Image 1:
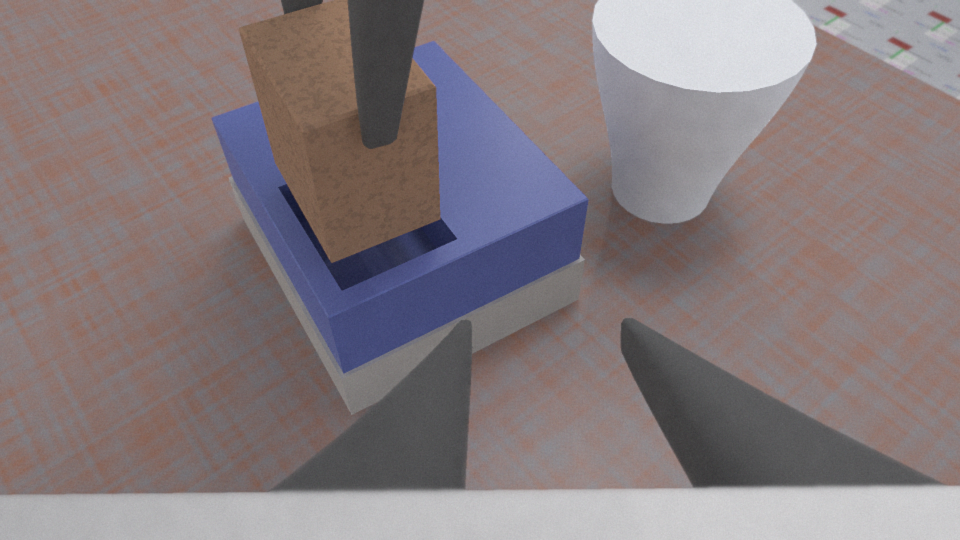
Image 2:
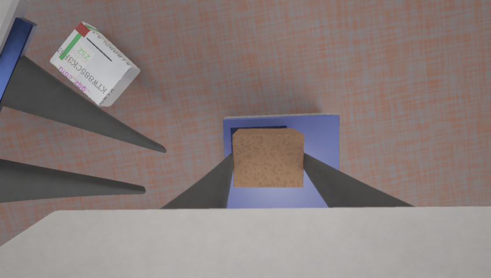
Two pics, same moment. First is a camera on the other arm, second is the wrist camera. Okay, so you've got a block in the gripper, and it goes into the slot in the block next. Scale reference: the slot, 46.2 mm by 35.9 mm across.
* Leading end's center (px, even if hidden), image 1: (355, 192)
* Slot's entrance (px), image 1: (365, 212)
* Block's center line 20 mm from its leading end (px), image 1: (347, 140)
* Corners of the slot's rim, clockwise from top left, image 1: (277, 187), (384, 145), (457, 239), (341, 291)
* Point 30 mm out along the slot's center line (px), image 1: (350, 132)
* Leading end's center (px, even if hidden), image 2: (265, 148)
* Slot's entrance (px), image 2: (259, 148)
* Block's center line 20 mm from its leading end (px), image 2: (266, 153)
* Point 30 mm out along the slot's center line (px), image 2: (261, 155)
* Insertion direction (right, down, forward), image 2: [0.02, -0.12, 0.99]
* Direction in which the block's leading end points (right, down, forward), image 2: [0.05, -0.13, 0.99]
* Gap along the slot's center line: 0.40 cm
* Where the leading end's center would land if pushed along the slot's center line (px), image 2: (265, 148)
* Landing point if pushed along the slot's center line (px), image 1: (357, 201)
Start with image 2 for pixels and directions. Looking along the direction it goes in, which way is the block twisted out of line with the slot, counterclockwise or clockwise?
It's twisted 2° clockwise out of line.
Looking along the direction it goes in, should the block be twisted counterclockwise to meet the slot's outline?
Yes.
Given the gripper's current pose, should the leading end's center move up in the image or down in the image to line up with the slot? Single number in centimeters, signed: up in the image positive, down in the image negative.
-0.02
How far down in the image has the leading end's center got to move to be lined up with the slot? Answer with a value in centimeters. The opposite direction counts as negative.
+0.02
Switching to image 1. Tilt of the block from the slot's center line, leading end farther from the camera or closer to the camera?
Farther
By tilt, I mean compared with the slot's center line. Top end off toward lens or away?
toward
